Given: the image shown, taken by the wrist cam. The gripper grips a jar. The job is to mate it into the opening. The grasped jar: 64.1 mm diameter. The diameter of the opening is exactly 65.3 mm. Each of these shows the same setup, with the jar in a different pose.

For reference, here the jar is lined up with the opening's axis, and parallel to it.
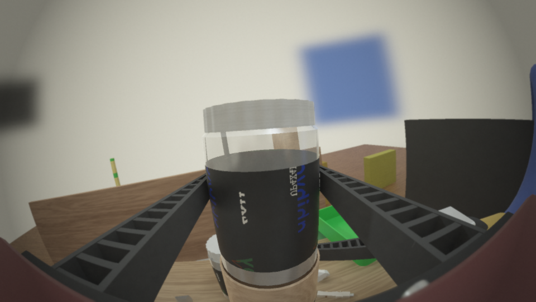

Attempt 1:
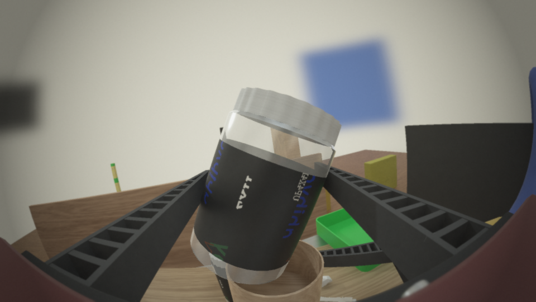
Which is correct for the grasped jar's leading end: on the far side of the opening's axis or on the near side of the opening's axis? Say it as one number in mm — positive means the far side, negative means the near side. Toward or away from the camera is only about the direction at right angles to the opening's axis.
-0.5

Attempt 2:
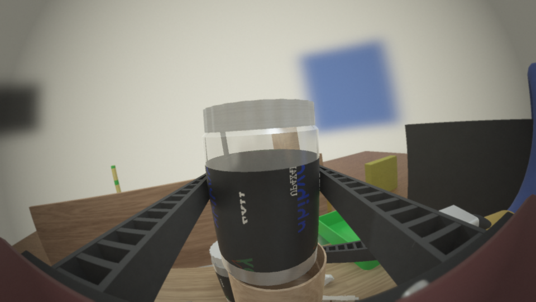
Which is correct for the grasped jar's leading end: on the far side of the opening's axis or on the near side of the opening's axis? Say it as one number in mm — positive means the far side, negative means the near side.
+1.1
